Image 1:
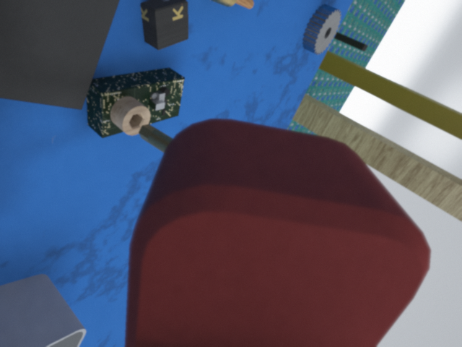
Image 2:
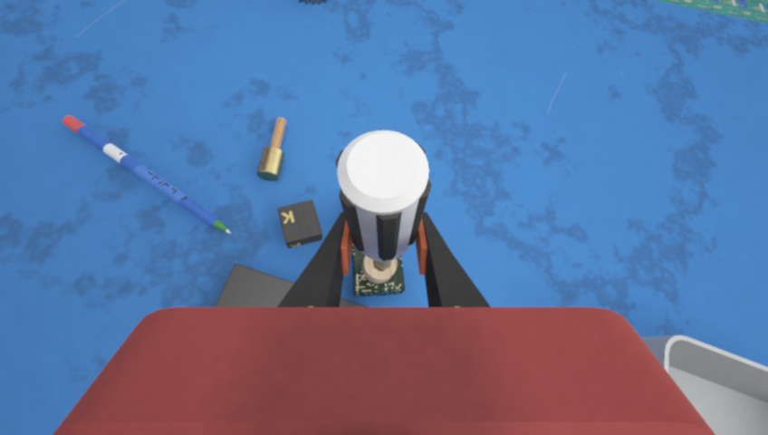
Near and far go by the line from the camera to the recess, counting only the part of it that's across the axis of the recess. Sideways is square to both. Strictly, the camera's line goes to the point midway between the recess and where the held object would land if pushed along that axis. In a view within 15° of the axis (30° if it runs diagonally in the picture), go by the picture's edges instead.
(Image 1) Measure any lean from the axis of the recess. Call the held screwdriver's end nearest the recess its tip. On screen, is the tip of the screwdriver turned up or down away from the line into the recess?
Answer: down

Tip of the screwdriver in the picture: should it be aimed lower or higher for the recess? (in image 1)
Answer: higher

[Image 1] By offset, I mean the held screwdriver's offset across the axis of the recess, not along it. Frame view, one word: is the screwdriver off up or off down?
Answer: down

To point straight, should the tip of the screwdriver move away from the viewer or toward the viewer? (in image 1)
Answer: toward

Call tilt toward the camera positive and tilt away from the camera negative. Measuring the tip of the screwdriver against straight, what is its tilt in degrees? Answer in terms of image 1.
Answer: -6.2°

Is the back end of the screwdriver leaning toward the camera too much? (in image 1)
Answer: Yes

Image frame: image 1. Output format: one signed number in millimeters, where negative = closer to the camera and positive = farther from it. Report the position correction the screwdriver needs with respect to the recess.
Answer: 2
